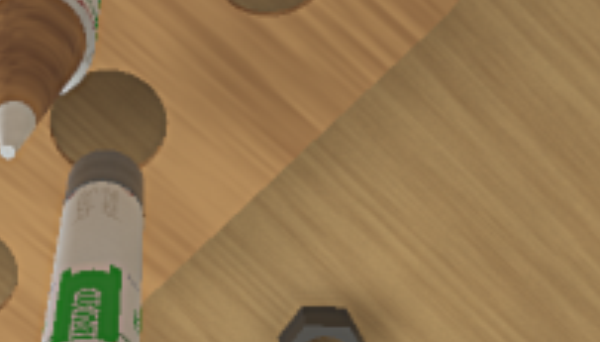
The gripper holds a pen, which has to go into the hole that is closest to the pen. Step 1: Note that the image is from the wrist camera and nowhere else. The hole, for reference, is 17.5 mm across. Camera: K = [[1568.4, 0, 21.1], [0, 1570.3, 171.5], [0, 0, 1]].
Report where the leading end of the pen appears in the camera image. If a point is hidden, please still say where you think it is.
[106, 183]

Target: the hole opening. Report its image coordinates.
[108, 124]

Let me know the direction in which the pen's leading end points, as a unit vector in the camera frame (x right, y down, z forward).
[0.08, -0.34, 0.93]

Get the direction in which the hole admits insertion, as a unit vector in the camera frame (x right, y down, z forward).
[0.08, -0.44, 0.89]

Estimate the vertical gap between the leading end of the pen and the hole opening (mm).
18.0

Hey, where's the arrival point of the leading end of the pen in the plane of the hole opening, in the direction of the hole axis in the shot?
[110, 129]

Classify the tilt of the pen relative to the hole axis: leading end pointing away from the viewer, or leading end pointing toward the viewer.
away

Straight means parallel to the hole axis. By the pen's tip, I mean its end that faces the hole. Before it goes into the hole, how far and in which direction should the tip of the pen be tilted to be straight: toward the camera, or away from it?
6° toward the camera

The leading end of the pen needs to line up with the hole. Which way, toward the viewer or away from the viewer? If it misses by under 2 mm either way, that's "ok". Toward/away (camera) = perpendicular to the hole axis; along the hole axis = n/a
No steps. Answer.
ok

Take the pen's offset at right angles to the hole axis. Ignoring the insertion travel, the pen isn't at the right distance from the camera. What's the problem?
It's too far from the camera.

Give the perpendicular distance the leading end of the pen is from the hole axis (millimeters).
0.9
